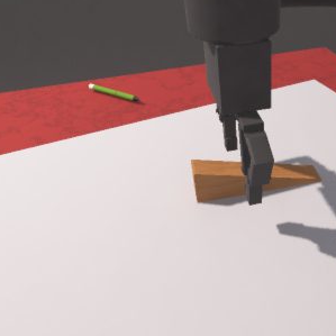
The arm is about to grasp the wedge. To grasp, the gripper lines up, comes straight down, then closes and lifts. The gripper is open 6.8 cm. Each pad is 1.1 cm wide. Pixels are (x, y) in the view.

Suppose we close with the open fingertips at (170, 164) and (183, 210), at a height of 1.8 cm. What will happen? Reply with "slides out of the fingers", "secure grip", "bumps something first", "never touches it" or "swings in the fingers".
never touches it
